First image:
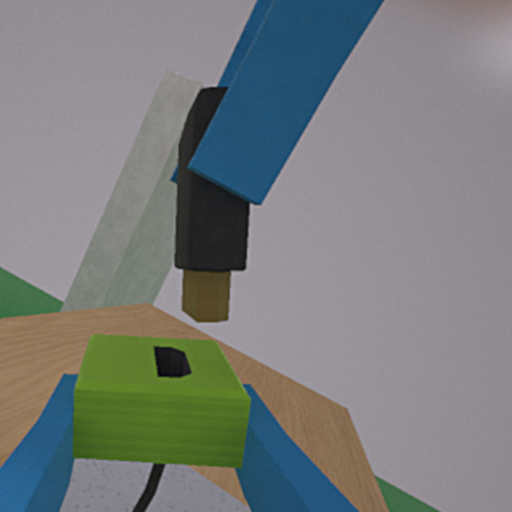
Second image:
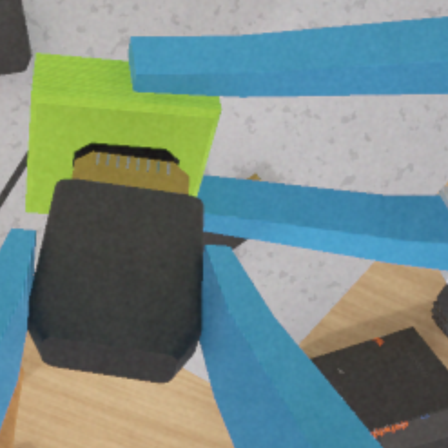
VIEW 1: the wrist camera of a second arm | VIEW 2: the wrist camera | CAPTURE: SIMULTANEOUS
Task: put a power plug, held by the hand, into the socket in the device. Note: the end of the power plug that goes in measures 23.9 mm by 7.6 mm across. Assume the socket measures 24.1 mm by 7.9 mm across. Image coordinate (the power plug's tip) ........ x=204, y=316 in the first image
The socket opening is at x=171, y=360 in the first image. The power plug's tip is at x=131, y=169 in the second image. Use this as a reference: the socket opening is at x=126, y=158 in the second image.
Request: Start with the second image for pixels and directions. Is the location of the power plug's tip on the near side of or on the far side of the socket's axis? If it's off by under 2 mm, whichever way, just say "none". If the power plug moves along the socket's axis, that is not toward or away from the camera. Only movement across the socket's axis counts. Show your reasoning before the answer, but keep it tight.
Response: The second image: tip at x=131, y=169, socket at x=126, y=158
The first image: tip at x=204, y=316, socket at x=171, y=360
Let g be the gap along the axis, d the offset away from the second image's camera, and s the offset to the right in the second image
s ≈ 1.0 mm
In the second image it looks 2.3 mm out along the axis: 0.65 g + 0.76 d = 2.3
In the first image it looks 10.9 mm out along the axis: 0.95 g - 0.08 d - 0.29 s = 10.9
Solving: g = 11.2 mm, d = -6.6 mm
Final answer: near side
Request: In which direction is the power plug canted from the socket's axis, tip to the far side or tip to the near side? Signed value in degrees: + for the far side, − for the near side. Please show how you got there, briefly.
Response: Tip at x=131, y=169
30 mm back along its center line: x=117, y=284
If it were straight, that would be at x=137, y=282
The difference has a component of 1.8 px to the far side
At about 3.56 px/mm, that's 1.8 / 3.56 = 0.5 mm
Its tail end leans asin(0.5 / 30) = 1° that way, so its tip points to the near side
Final answer: -1
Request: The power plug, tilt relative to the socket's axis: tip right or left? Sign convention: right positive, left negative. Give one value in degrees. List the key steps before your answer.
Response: Tip at x=131, y=169
30 mm back along its center line: x=117, y=284
If it were straight, that would be at x=137, y=282
The difference has a component of 19.6 px left
At about 5.64 px/mm, that's 19.6 / 5.64 = 3.5 mm
Its tail end leans asin(3.5 / 30) = 7° that way, so its tip points right
Final answer: 7
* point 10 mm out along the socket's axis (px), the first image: x=175, y=319
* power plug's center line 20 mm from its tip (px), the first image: x=208, y=227
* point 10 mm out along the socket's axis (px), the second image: x=127, y=189
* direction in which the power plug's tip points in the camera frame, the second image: [0.14, -0.71, 0.69]
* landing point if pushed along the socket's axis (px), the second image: x=130, y=136
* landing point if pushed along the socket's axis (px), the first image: x=199, y=362
